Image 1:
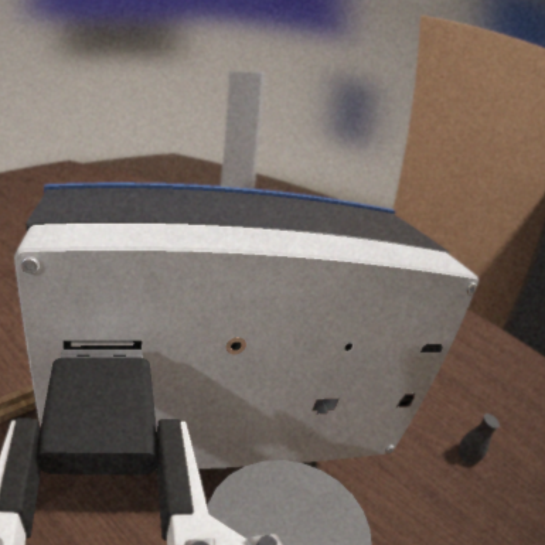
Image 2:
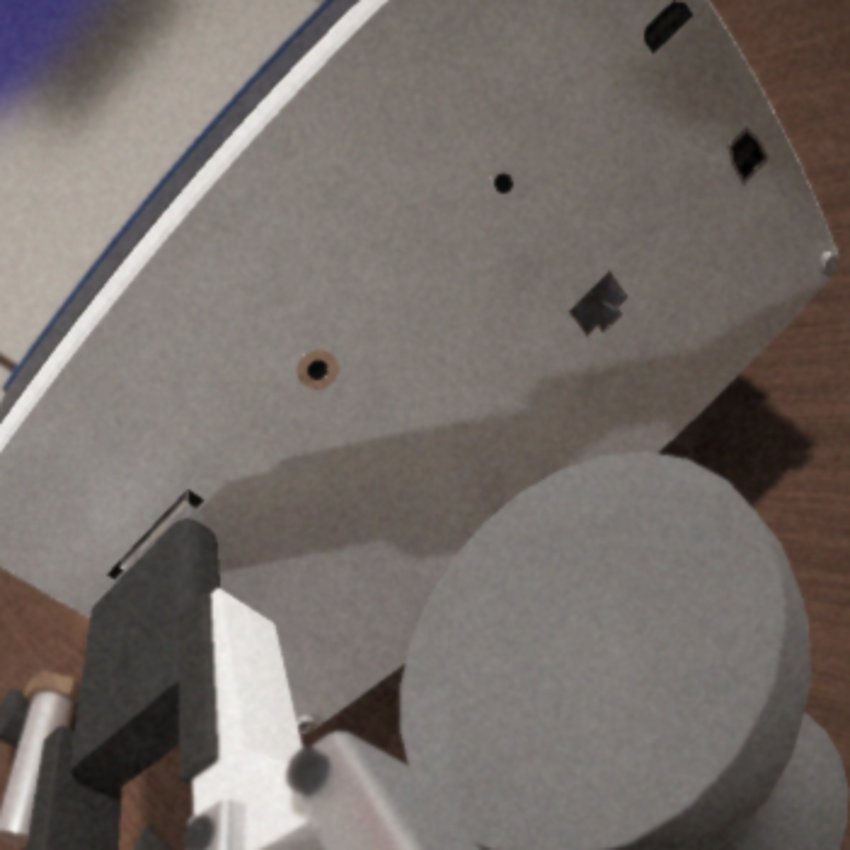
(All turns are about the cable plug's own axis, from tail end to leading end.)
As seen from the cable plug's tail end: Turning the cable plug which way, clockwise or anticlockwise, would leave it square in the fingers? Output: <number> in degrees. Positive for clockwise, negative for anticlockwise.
0
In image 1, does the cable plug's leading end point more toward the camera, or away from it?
away
